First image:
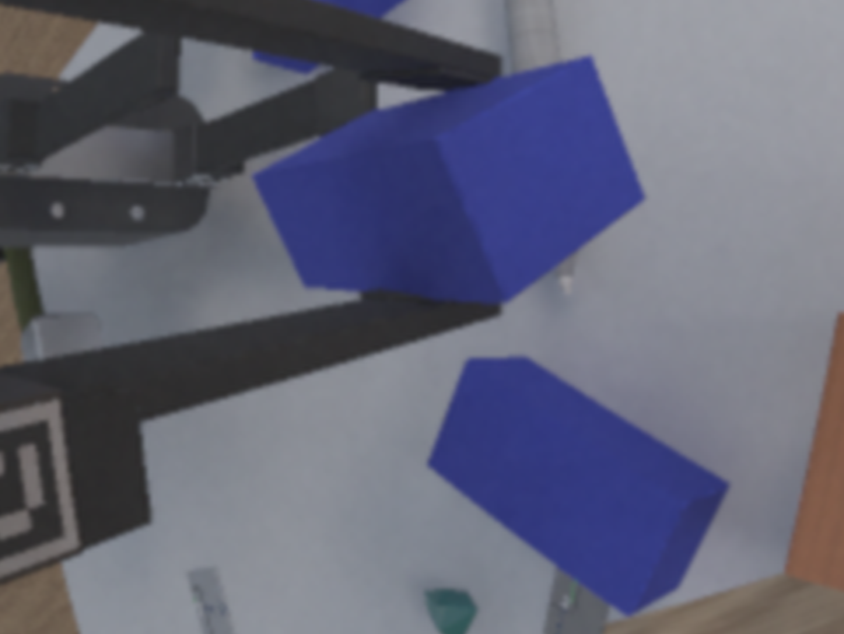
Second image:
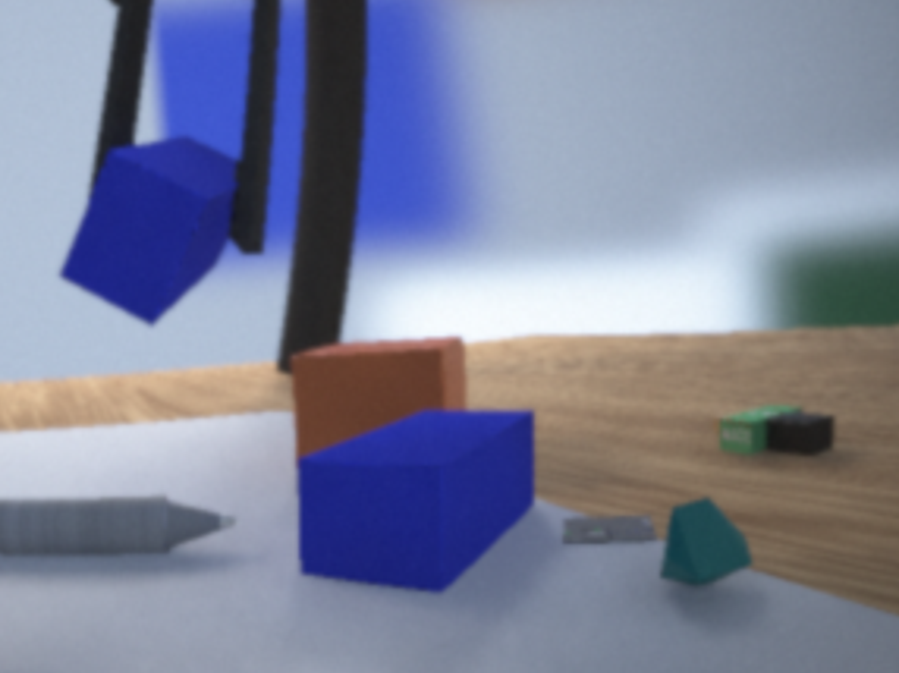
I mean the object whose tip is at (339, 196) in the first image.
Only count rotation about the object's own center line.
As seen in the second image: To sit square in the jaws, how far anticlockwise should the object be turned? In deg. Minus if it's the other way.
26
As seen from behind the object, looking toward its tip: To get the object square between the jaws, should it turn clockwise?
yes
